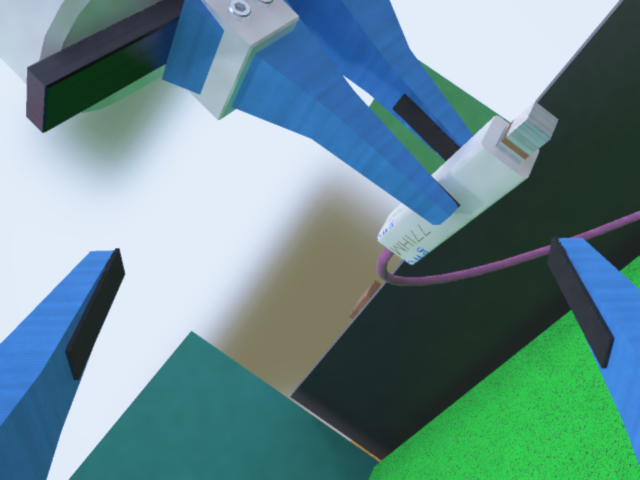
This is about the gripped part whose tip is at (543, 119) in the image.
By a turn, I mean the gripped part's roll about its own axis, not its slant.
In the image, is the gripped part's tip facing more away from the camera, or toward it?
toward
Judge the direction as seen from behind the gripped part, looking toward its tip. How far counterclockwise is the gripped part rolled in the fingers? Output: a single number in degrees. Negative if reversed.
-11.7
